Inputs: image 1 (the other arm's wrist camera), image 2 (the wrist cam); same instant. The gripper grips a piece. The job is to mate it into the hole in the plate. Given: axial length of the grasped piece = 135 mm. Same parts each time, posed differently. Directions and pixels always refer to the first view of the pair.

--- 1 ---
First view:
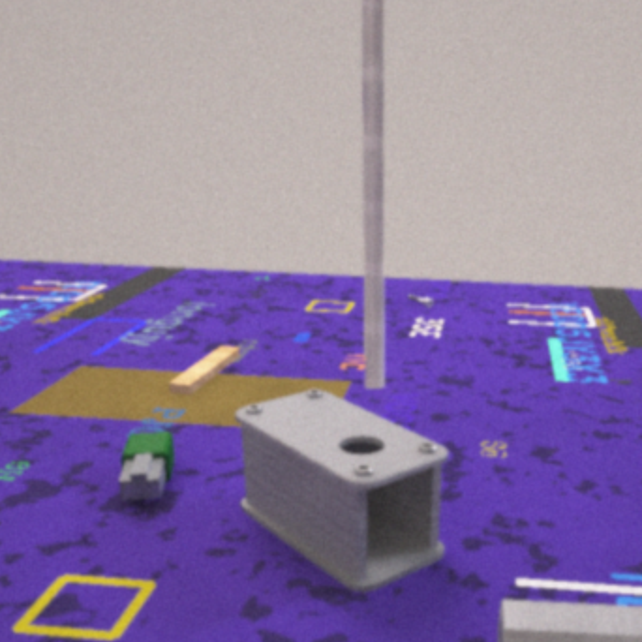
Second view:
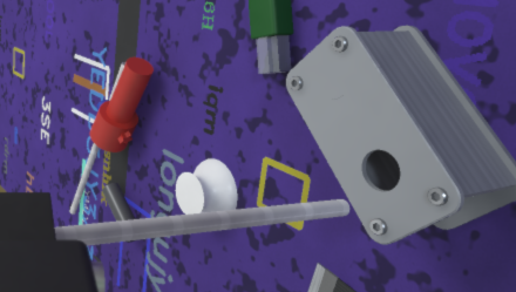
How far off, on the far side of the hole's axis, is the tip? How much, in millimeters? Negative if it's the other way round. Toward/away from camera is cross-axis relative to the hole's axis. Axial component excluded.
-7.8
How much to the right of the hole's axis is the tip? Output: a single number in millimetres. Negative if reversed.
+3.2
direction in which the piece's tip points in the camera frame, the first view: [-0.02, 0.94, 0.33]

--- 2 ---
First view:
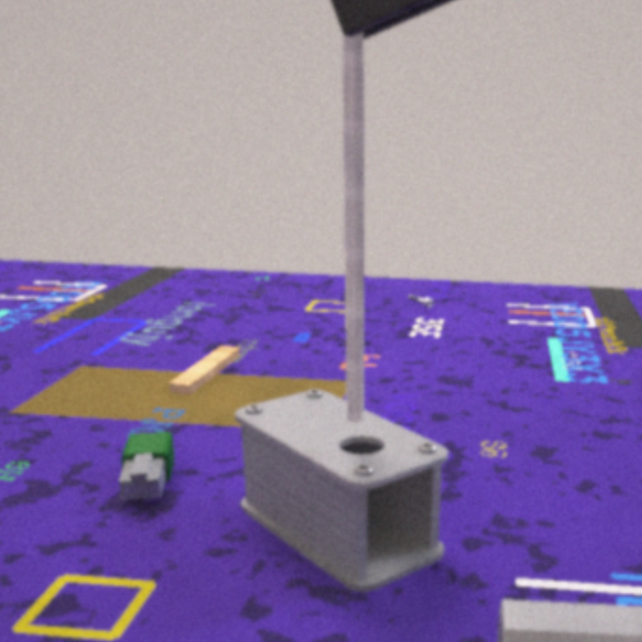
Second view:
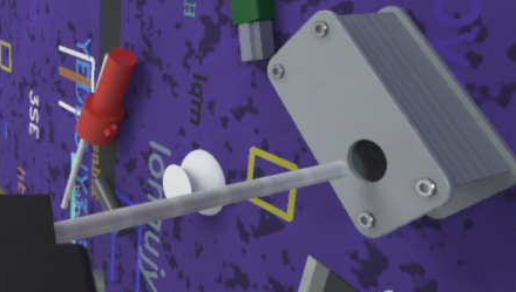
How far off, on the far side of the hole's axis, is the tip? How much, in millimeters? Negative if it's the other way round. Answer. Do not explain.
-1.3
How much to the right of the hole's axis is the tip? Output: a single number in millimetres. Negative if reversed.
-1.6
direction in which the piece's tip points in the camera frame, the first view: [-0.03, 0.92, 0.39]

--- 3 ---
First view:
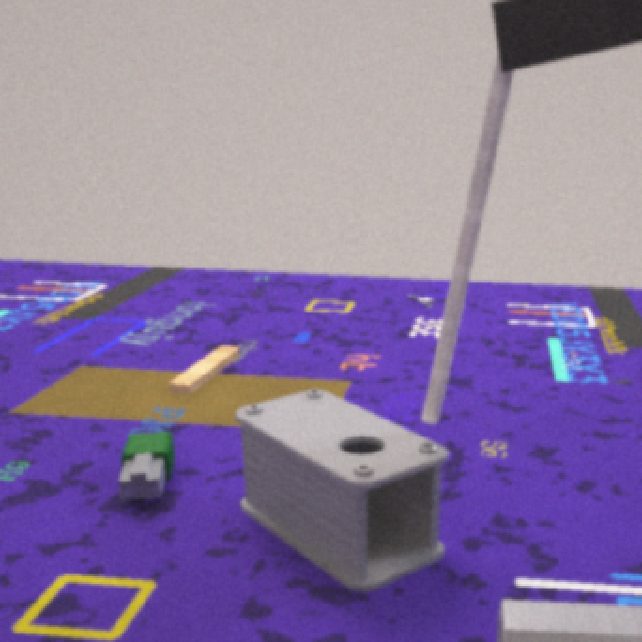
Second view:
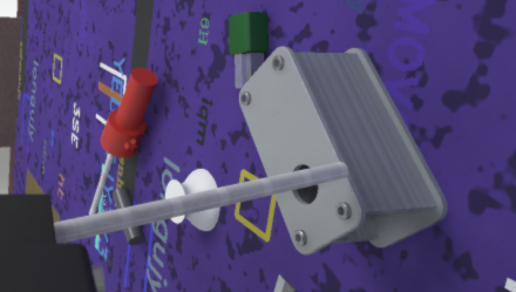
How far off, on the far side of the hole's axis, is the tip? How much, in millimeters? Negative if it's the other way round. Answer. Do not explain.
+9.5
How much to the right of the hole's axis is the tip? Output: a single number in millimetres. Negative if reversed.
+18.8
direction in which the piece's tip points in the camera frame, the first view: [-0.18, 0.87, 0.45]
